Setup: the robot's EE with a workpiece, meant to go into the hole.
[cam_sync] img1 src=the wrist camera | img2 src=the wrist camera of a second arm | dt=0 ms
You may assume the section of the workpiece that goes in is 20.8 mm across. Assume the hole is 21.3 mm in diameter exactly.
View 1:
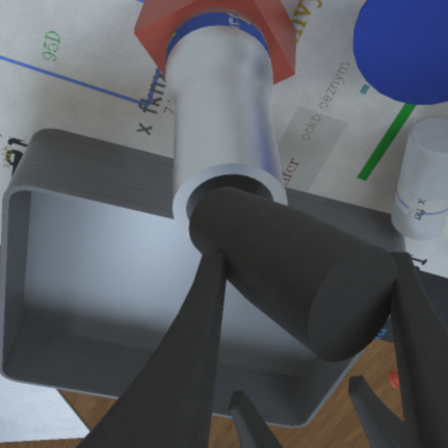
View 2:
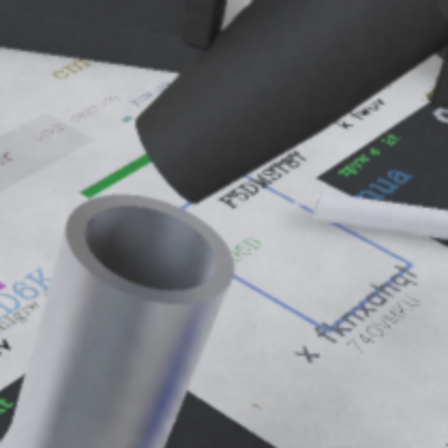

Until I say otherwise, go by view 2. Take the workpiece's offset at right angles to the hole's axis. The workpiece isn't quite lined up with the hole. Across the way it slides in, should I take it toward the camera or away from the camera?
toward
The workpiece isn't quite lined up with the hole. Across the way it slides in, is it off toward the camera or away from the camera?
away
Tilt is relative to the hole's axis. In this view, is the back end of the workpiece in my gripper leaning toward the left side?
No
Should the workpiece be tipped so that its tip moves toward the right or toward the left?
Its tip should move toward the right.
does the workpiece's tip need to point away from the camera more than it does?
yes
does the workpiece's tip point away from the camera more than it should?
no
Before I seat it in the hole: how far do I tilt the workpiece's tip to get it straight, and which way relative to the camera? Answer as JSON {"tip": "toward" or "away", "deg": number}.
{"tip": "away", "deg": 10}
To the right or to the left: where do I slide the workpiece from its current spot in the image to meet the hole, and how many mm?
To the right, 1.7 mm
